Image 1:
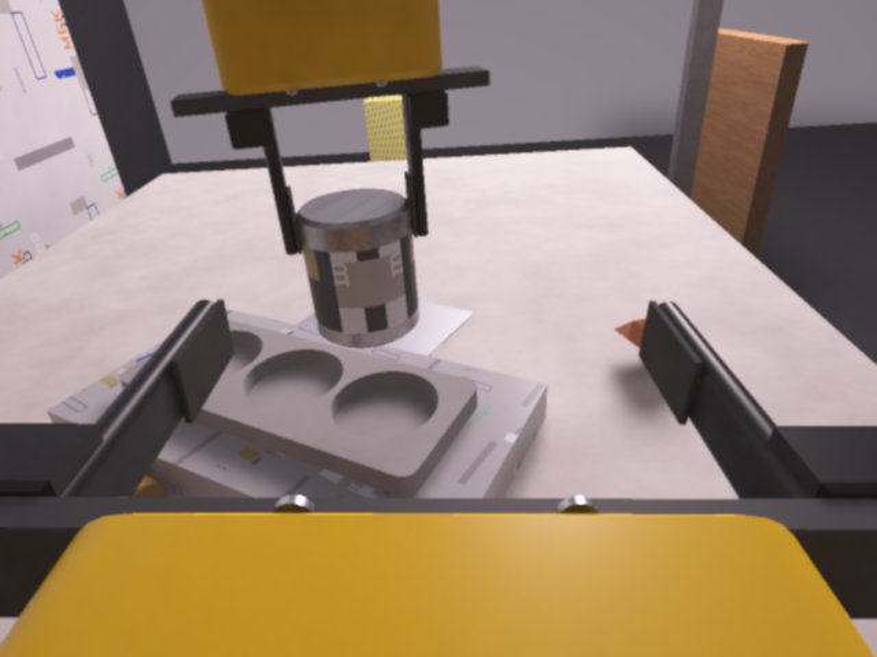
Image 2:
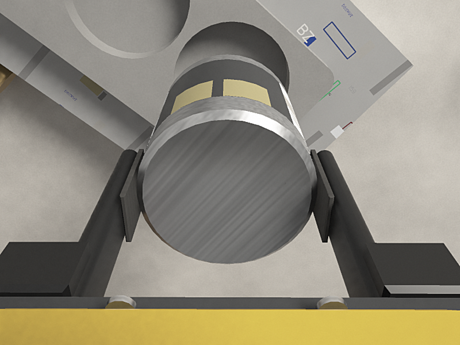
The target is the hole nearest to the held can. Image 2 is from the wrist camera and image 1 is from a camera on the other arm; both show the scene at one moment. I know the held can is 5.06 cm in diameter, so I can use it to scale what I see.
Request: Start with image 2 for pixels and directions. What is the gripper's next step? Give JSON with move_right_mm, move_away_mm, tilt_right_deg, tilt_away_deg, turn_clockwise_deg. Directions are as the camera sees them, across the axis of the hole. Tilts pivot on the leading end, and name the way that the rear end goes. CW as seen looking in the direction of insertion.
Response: {"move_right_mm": 2.1, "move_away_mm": 1.0, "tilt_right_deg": 0, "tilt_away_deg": 0, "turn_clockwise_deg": 0}
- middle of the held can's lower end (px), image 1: (369, 322)
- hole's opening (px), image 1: (384, 402)
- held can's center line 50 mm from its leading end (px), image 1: (355, 227)
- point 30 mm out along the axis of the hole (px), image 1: (378, 356)
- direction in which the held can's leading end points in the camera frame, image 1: [0.06, 0.86, 0.51]
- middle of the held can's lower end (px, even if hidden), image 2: (227, 116)
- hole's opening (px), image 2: (231, 82)
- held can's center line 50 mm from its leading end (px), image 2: (227, 178)
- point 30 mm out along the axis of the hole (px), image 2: (232, 102)
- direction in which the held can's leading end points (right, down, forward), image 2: [0.00, -0.48, 0.88]
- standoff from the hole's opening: 50 mm
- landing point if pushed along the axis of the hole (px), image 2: (227, 80)
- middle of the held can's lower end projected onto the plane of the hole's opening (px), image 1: (380, 401)
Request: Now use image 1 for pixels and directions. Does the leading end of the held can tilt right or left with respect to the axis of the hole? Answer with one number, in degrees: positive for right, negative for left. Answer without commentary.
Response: 0
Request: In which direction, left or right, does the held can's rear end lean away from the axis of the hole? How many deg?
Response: 0°
